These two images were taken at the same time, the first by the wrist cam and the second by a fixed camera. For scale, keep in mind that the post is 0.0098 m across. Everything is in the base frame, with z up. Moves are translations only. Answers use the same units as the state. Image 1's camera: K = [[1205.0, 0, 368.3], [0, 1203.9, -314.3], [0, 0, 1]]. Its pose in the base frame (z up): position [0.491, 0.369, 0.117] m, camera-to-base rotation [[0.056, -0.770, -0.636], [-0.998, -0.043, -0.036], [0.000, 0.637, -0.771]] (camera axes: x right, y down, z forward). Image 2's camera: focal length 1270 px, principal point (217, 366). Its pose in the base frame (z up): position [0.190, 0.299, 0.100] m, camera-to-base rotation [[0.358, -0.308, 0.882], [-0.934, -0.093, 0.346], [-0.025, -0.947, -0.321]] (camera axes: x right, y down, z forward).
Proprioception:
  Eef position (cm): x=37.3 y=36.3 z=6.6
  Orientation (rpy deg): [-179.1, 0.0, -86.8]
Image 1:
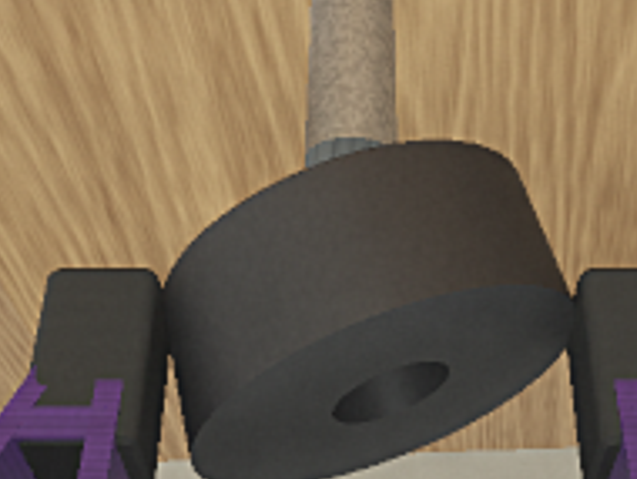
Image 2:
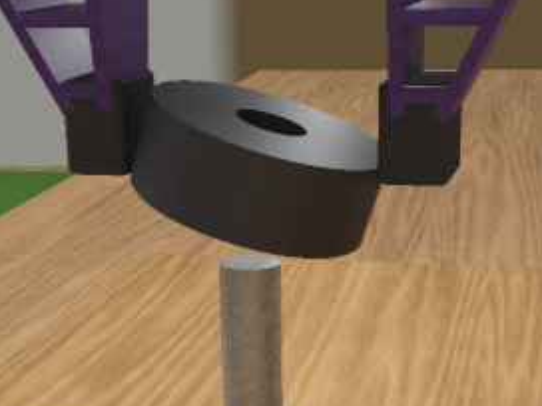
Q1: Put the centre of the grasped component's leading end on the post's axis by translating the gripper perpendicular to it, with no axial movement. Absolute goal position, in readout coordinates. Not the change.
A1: x=37.4 y=36.3 z=6.6
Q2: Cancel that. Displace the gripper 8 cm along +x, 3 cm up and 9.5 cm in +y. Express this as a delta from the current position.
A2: x=8.0 y=9.5 z=3.0
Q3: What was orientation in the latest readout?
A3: [-179.1, 0.0, -86.8]
